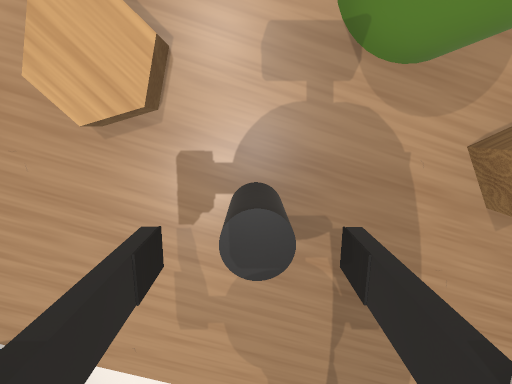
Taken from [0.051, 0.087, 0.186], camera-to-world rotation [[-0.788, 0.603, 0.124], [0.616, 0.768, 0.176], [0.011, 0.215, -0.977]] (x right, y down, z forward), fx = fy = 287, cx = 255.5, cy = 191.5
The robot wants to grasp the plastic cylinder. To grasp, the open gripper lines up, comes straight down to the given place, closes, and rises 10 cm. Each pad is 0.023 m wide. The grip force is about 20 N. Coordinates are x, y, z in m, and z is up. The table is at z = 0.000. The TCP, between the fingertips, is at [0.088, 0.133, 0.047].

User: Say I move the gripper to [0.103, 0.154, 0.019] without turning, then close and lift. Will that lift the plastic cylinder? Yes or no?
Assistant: No
